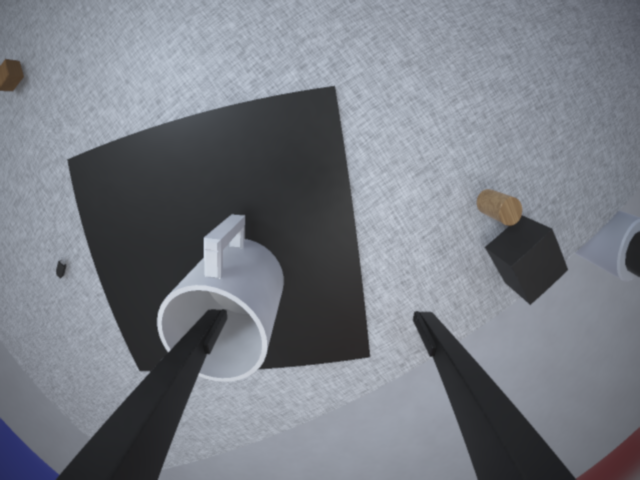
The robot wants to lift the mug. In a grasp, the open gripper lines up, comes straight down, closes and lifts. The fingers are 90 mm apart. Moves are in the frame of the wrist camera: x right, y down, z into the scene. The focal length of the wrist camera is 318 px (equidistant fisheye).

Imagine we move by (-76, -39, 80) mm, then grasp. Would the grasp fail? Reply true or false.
false

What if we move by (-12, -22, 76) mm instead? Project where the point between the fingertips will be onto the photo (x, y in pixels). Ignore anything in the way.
(303, 259)

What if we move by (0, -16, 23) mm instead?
(320, 278)

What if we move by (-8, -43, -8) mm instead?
(302, 223)

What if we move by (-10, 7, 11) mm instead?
(301, 324)

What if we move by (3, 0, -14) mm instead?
(328, 324)

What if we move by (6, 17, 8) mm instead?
(331, 345)

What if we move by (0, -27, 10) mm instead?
(320, 258)

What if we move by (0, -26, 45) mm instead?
(320, 256)
